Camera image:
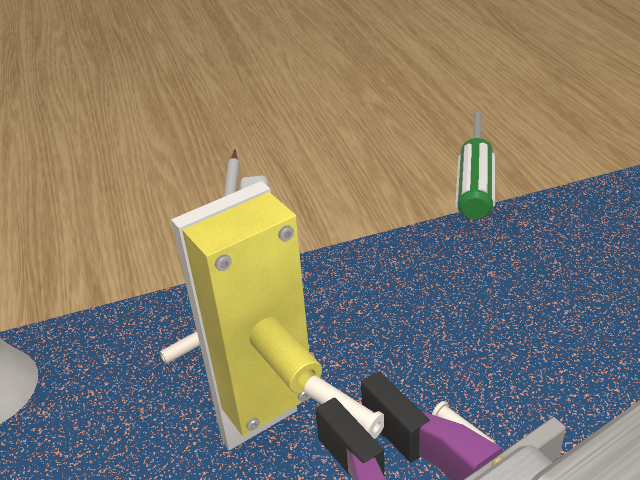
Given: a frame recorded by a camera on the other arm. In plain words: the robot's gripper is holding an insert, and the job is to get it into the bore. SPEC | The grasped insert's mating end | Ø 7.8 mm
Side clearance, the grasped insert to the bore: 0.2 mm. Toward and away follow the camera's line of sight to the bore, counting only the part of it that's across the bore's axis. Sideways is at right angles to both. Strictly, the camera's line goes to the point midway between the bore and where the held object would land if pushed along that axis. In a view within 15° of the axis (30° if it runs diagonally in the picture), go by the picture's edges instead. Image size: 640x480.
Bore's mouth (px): (306, 378)
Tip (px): (311, 384)
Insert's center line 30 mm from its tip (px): (373, 425)
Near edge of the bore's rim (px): (302, 373)
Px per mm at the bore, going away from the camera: 1.5
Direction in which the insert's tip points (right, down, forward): [-0.74, -0.38, 0.56]
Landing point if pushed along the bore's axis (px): (306, 379)
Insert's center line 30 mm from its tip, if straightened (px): (358, 437)
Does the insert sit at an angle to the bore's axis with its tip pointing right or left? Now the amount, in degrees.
Left, 13°
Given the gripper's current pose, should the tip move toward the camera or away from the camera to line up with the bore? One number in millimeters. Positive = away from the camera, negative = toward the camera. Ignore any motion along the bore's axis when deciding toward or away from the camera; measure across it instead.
-1.0
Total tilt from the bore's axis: 14°
